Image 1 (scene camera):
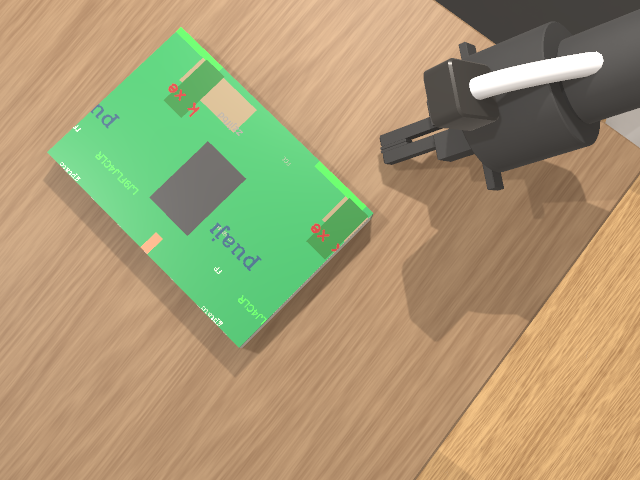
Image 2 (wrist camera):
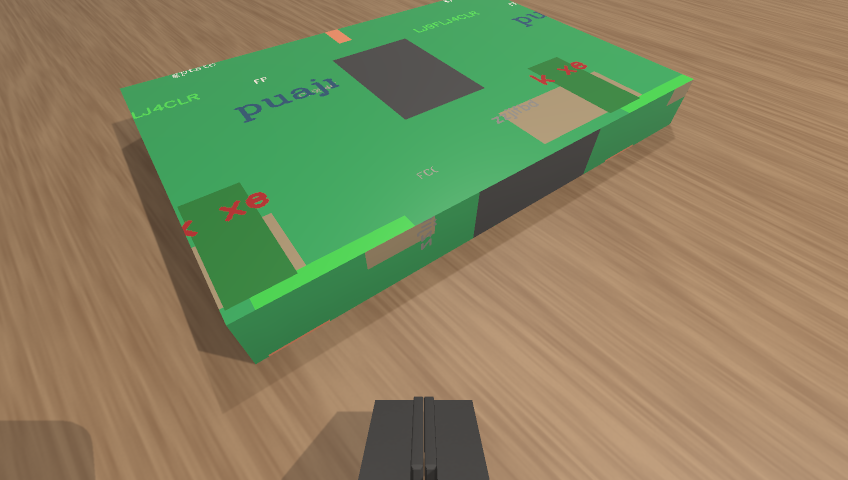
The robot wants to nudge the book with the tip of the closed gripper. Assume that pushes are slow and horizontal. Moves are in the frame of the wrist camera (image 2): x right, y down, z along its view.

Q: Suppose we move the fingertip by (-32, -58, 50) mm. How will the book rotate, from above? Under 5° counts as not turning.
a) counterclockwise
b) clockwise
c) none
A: b

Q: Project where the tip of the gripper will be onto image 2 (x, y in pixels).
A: (335, 193)

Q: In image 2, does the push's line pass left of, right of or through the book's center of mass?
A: Left of it

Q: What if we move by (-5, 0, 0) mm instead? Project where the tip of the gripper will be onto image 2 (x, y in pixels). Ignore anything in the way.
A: (402, 414)

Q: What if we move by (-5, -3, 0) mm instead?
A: (402, 402)

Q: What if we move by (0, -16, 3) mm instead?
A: (423, 343)

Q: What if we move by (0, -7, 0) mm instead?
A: (423, 386)
